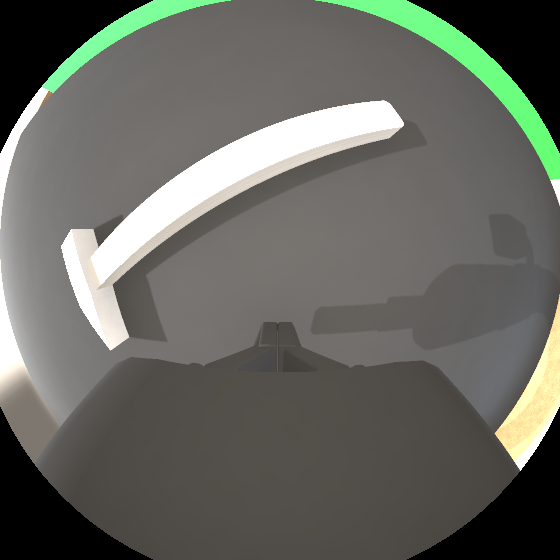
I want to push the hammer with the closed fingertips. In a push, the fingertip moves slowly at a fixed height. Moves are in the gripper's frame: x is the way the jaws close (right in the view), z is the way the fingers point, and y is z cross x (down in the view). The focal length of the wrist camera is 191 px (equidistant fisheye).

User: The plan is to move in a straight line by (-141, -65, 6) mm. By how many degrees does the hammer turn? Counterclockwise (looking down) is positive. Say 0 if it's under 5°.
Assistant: 70

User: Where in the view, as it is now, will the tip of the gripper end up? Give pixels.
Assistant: (79, 224)

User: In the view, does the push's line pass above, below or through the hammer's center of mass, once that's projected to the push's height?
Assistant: Above it
